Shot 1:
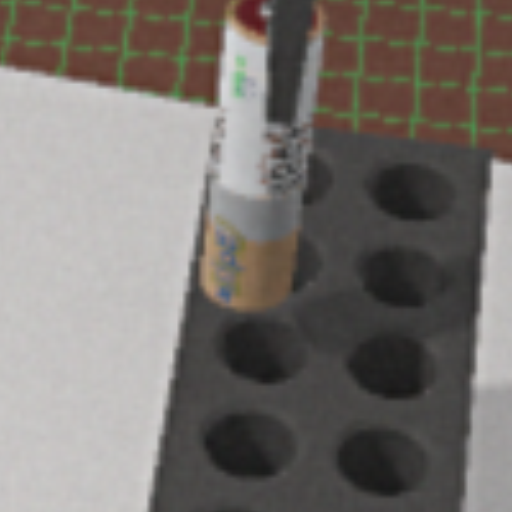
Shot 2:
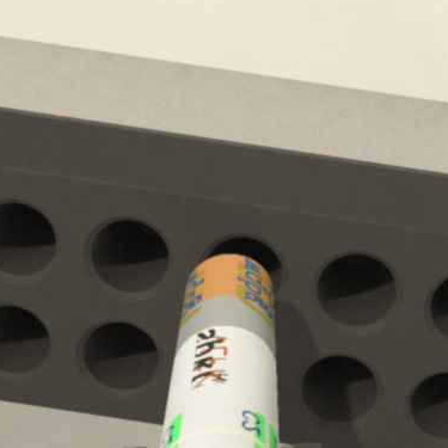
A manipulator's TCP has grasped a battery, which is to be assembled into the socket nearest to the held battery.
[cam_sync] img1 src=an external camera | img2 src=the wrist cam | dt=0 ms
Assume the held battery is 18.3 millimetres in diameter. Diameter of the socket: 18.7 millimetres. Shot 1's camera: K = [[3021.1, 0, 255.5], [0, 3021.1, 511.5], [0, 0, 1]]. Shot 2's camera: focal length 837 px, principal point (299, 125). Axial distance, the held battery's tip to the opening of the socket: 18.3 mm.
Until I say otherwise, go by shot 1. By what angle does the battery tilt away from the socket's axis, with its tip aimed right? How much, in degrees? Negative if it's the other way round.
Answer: -1
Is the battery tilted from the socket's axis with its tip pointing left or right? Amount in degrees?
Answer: 1° left
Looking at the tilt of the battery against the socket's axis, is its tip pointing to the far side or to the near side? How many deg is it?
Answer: 6° to the near side
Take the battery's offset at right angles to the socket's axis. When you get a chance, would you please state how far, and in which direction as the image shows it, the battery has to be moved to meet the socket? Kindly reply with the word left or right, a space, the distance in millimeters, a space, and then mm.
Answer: right 5 mm
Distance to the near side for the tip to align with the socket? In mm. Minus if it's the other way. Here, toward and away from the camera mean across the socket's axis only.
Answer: -1
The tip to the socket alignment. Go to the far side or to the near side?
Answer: Far side
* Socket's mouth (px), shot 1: (265, 345)
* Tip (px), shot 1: (246, 283)
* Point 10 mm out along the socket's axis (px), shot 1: (269, 311)
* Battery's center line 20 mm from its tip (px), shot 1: (255, 204)
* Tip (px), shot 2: (229, 292)
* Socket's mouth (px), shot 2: (242, 276)
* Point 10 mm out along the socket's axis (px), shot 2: (237, 296)
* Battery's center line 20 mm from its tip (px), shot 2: (226, 344)
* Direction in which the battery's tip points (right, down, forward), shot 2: [-0.05, -0.30, 0.95]
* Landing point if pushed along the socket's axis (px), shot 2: (240, 255)
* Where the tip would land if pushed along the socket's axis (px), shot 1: (240, 346)
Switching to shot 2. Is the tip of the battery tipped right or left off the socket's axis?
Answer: Left
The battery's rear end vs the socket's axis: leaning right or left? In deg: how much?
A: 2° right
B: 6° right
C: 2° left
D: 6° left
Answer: B
